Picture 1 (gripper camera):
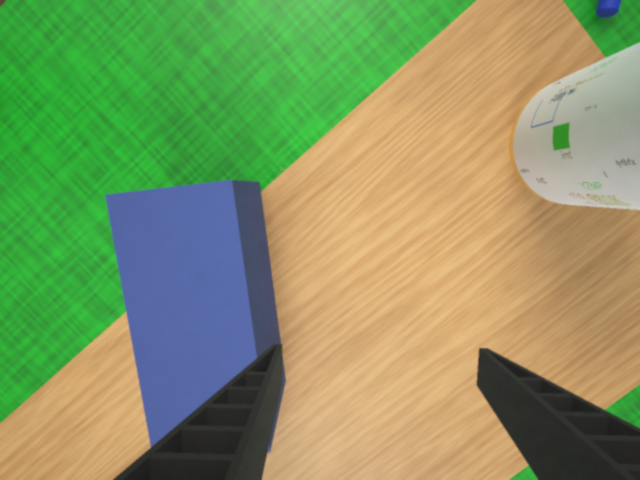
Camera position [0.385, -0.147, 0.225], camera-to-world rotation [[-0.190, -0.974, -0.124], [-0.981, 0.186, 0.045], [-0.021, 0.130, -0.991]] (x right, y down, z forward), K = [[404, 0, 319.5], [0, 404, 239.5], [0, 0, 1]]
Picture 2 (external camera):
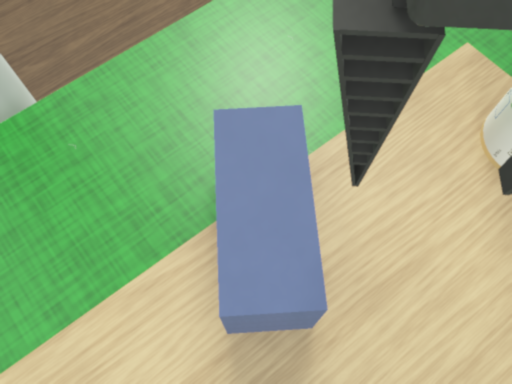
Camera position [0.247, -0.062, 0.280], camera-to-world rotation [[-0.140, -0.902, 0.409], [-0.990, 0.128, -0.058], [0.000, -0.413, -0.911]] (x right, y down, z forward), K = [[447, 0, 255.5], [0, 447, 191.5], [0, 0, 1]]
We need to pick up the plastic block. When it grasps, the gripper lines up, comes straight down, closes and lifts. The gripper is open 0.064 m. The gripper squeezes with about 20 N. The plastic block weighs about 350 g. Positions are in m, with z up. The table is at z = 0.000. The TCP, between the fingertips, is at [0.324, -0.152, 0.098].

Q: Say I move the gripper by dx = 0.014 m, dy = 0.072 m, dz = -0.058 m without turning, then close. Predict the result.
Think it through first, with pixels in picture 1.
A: Open fingertips: [142, 309] and [276, 312]
Their height above the table: 0.039 m
Way in: clear.
The fingers overlap it by 0.025 m from their tips.
Width at the pads: 0.053 m
Once gripped, the pads press on it about 5° from head-on.
Weight: about 350 g
Center of mass: [213, 305], 0.001 m horizontally from the middle of where it's gripped
The pads can hold that.
Answer: It's held firmly, and lifts cleanly.

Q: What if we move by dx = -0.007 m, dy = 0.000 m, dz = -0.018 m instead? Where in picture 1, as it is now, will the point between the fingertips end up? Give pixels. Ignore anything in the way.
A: [376, 360]

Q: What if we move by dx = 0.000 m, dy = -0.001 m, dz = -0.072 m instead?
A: [364, 302]
